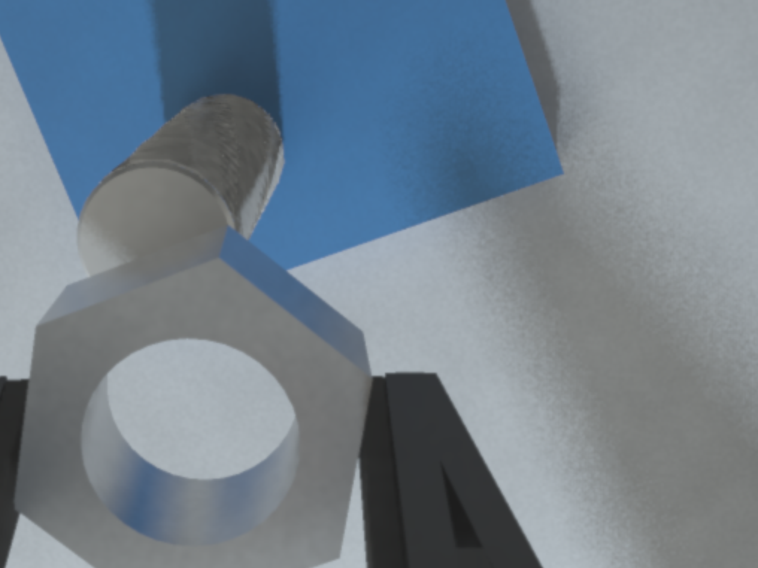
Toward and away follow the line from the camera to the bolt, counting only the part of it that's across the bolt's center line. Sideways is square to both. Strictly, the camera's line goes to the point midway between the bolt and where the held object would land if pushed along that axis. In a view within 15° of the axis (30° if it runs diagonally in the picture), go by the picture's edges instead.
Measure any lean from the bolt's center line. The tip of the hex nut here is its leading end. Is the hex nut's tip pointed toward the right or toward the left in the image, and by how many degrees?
Toward the left, 3°

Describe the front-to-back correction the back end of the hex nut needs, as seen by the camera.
Leaning away from the camera

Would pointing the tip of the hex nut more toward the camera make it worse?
No

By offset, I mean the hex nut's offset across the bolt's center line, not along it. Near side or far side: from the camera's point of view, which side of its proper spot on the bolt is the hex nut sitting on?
Far side

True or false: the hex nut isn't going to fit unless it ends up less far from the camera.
True

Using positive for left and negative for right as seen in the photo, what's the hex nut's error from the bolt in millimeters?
-10.3 mm

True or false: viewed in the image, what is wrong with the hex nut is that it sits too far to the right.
True
